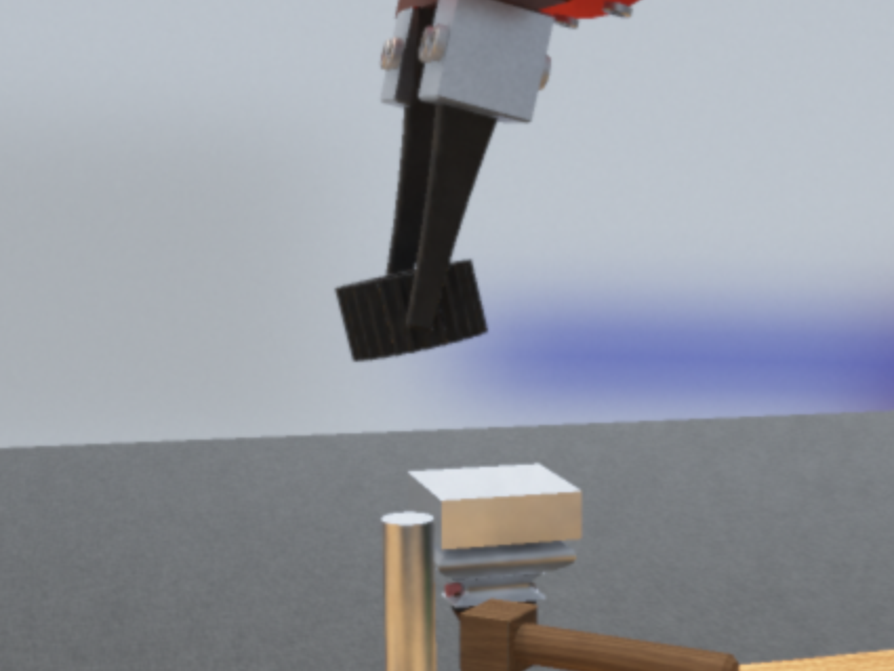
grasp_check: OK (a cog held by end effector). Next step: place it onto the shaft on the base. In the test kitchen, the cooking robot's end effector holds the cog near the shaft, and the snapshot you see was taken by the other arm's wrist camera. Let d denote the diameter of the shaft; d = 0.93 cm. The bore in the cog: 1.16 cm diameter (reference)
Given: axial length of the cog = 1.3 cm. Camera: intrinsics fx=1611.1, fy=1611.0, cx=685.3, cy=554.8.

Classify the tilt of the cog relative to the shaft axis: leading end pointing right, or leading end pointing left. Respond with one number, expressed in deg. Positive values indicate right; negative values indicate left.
12.4
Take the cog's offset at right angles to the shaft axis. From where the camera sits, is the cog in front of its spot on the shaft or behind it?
behind
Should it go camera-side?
Yes.
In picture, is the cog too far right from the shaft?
Yes
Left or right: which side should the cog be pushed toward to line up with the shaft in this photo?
left
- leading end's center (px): (420, 345)
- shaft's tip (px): (407, 518)
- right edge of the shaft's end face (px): (433, 518)
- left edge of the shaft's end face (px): (381, 518)
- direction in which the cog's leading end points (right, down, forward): [0.20, 0.95, 0.23]
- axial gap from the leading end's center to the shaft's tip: 30.4 mm
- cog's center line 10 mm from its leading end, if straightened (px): (419, 289)
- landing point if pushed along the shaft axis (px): (424, 512)
